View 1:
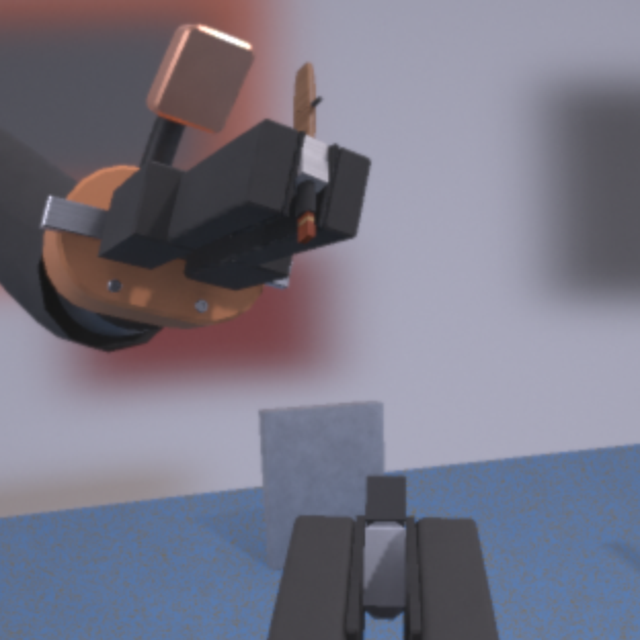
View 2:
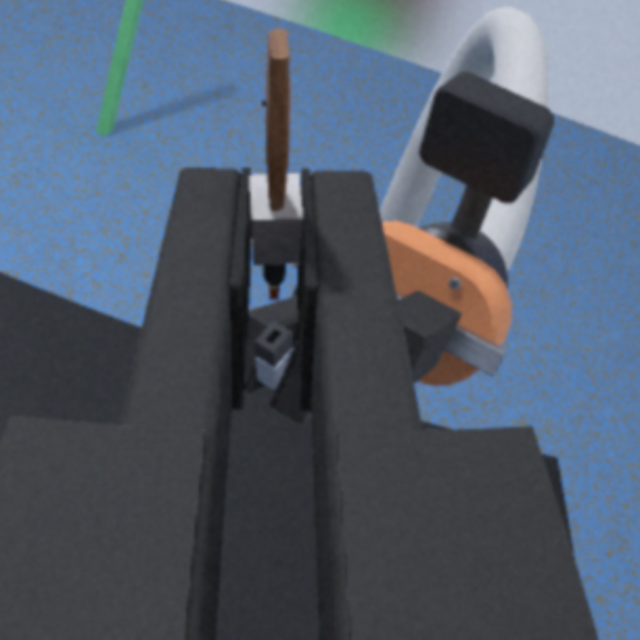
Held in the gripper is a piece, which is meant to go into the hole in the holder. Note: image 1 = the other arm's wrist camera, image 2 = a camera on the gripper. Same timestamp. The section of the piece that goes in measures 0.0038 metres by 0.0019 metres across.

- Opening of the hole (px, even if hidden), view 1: x=386, y=481
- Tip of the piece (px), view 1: x=306, y=239
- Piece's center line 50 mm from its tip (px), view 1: x=304, y=94
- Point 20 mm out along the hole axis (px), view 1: x=388, y=376
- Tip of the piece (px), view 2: x=273, y=291
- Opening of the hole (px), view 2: x=273, y=336
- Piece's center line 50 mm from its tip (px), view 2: x=277, y=103
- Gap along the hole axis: 64.6 mm
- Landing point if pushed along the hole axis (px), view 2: x=283, y=435
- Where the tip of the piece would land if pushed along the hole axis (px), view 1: x=289, y=508
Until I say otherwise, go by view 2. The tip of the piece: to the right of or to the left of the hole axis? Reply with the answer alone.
Right
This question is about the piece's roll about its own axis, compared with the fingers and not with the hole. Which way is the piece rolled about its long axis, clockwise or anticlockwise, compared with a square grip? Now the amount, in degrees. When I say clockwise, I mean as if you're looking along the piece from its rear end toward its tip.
Hard to tell from this view: somewhere between 18° clockwise and 15° anticlockwise. A closer look or another angle would help.
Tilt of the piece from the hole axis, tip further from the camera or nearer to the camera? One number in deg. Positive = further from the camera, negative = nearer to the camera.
+5
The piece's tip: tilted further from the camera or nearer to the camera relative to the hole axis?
Further
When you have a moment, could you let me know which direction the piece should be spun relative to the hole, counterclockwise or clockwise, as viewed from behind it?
Clockwise
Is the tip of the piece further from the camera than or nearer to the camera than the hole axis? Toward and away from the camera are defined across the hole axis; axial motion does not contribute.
Nearer
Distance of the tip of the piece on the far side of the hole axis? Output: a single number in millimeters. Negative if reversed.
-29.7
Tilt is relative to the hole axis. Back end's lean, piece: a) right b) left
a
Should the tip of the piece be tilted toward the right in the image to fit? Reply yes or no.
yes
